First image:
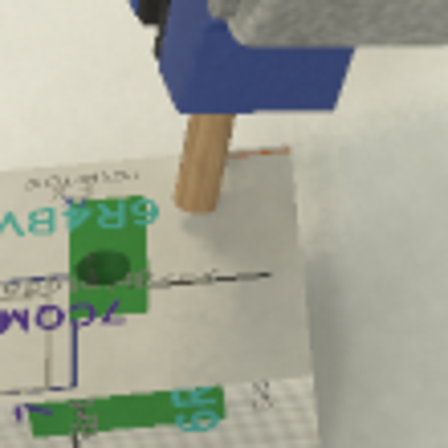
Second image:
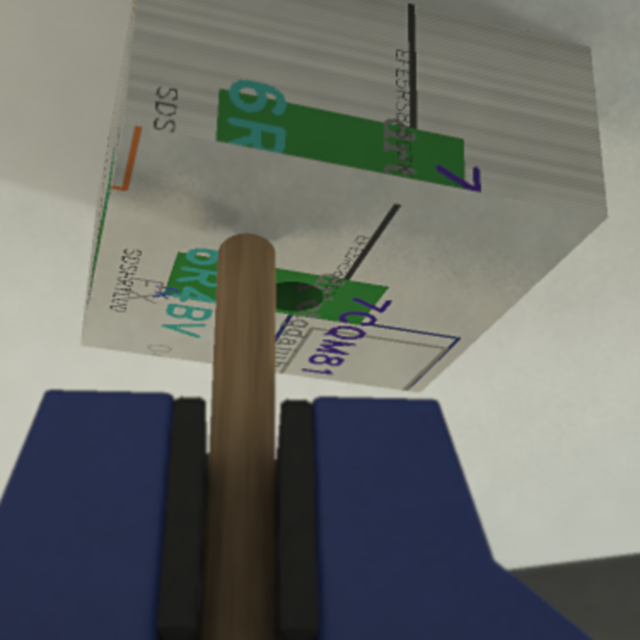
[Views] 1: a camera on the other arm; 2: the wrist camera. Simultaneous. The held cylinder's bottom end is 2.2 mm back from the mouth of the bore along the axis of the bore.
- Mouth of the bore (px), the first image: (103, 268)
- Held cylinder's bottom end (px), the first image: (195, 201)
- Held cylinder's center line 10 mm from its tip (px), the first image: (211, 118)
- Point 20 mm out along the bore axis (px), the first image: (78, 102)
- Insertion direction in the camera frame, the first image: [0.03, 0.75, 0.66]
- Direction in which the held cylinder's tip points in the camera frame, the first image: [-0.22, 0.77, 0.59]
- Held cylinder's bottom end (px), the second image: (246, 254)
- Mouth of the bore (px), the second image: (292, 296)
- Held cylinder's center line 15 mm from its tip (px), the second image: (243, 414)
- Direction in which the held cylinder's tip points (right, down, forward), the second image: [-0.01, -0.81, 0.58]
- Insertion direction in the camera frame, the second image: [0.03, -0.93, 0.36]
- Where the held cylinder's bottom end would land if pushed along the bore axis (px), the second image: (248, 228)
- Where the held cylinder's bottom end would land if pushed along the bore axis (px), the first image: (197, 219)
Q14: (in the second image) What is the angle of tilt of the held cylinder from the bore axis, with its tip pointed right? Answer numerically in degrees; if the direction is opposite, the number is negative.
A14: -2
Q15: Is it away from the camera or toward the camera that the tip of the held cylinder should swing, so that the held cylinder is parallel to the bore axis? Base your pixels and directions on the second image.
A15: Toward
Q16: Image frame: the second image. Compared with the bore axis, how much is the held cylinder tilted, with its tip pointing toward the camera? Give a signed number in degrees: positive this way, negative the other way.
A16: -15
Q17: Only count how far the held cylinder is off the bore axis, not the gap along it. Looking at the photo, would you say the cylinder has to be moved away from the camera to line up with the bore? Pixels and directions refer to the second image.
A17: Yes
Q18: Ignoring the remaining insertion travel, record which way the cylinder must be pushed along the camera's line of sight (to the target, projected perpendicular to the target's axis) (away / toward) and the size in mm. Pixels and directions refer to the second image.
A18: Away, 10.6 mm
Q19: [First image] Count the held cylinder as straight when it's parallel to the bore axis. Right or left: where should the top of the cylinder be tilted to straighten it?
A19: left
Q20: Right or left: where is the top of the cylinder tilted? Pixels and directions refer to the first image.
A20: right
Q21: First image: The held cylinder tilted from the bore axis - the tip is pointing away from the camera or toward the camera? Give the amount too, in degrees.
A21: 1° toward
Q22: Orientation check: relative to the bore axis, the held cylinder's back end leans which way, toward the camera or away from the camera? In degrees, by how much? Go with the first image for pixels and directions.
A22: 1° away
